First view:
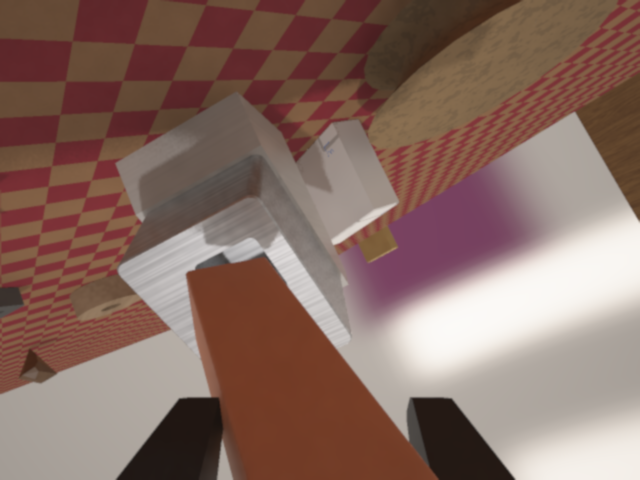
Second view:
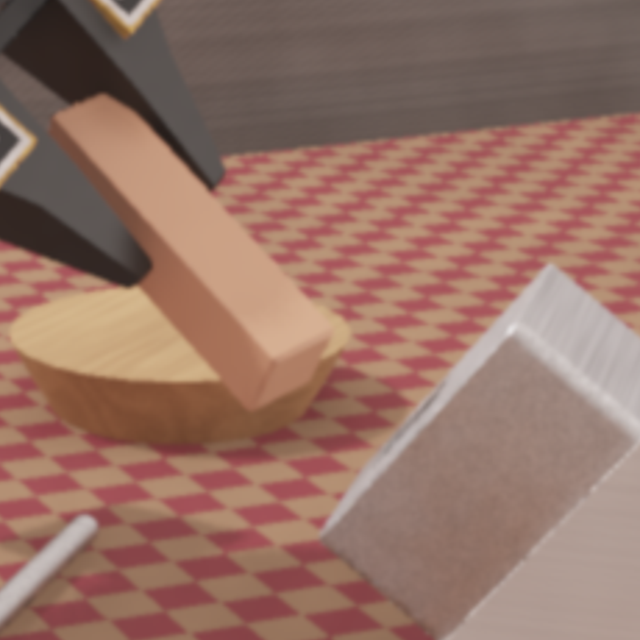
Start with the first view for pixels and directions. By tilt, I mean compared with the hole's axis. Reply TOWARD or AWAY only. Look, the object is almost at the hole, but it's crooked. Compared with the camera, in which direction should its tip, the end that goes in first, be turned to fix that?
TOWARD

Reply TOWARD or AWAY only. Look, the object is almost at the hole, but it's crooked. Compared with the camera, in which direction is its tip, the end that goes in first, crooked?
AWAY

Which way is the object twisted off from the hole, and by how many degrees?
Clockwise, 28°

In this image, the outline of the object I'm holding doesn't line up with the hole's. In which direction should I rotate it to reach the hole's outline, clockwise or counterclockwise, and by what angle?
Counterclockwise, 28°.

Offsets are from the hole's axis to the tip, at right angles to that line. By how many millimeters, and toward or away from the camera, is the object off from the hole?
11 mm toward the camera.

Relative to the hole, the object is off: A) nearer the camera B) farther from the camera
A

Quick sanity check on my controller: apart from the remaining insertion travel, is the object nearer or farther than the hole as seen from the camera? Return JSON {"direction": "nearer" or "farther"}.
{"direction": "nearer"}

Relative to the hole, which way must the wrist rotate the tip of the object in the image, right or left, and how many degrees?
Right, 16 degrees

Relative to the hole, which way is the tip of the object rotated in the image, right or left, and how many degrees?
Left, 16 degrees

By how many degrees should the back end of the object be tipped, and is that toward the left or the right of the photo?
16°, toward the left.

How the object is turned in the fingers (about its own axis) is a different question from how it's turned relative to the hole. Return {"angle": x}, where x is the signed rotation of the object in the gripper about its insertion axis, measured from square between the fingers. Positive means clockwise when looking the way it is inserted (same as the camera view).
{"angle": -2}

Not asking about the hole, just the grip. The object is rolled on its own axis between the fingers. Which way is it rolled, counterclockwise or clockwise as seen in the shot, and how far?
Counterclockwise, 2°

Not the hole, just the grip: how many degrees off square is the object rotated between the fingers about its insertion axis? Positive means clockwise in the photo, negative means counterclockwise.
-2°

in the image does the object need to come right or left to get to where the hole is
right
